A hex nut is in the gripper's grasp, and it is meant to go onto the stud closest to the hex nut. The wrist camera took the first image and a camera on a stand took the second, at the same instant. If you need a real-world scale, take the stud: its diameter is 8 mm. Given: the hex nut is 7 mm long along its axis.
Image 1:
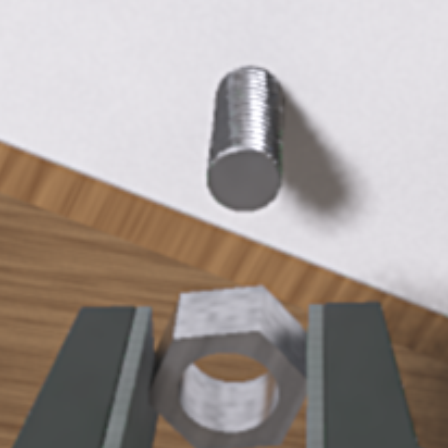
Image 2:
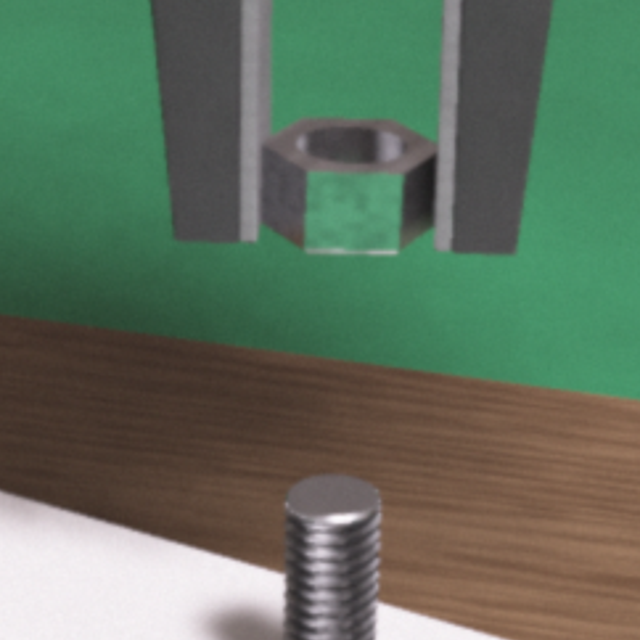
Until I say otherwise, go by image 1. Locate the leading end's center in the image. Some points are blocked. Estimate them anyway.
(233, 345)

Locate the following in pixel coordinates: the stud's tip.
(243, 181)

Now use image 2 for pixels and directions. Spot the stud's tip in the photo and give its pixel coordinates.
(333, 495)

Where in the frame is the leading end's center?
(347, 224)

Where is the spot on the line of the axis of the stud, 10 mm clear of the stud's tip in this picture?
(335, 383)

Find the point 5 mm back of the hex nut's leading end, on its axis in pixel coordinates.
(351, 166)

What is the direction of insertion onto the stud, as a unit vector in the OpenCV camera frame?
[-0.05, 0.95, 0.30]

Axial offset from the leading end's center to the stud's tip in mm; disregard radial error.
21.8 mm

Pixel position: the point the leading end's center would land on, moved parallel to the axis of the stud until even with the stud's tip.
(341, 467)

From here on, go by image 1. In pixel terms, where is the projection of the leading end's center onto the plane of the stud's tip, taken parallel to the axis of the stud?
(242, 222)

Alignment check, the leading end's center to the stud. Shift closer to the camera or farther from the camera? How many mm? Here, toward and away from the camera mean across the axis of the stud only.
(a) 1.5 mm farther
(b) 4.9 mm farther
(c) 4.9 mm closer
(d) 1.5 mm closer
c

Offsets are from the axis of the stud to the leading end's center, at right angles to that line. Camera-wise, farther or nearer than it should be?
Farther

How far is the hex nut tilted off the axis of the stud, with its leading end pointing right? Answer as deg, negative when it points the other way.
+1

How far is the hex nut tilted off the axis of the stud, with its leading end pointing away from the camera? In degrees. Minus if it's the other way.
-2
